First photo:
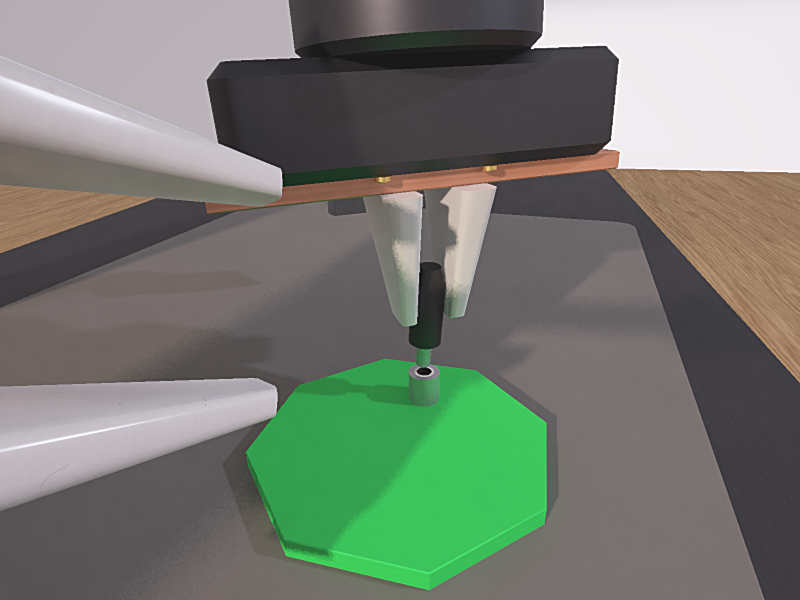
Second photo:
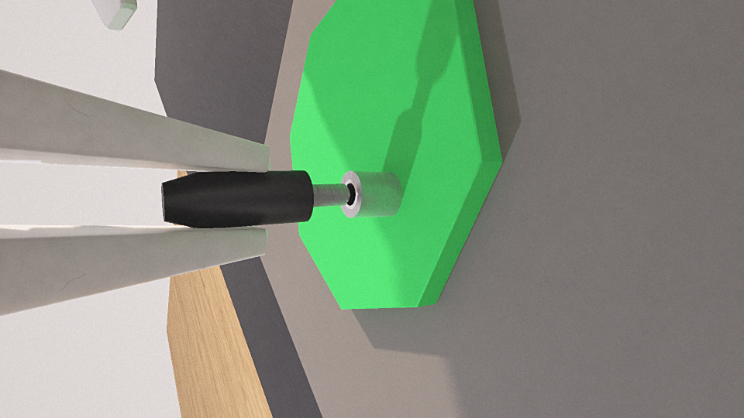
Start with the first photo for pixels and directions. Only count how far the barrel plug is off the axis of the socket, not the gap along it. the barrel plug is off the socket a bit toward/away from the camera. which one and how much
away, 1.5 mm
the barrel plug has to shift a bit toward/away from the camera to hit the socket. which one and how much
toward, 1.5 mm
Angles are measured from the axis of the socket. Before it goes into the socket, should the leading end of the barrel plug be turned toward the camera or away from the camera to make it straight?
toward
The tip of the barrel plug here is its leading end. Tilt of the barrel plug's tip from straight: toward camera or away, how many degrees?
Away, 2°
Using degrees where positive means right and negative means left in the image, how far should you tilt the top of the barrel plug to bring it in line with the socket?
-3°
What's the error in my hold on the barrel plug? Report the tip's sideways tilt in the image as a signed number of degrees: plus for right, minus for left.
-3°
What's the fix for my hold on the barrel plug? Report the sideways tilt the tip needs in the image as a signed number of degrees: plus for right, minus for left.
3°
